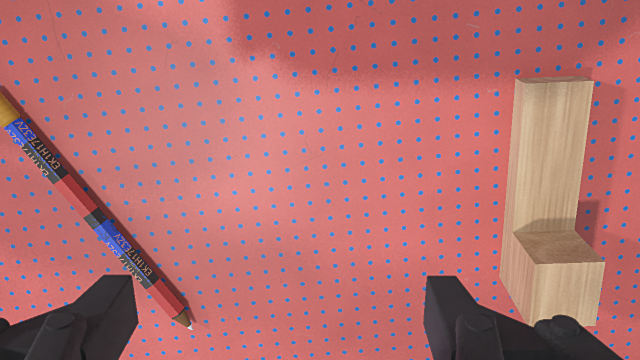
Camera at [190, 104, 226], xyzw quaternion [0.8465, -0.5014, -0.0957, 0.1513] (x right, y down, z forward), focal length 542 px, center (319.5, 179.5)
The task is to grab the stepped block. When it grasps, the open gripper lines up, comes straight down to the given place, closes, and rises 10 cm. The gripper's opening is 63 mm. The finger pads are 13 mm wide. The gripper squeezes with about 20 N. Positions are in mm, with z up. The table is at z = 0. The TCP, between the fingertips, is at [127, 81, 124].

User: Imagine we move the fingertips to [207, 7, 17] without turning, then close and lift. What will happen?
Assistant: The fingers miss it, and close on air.
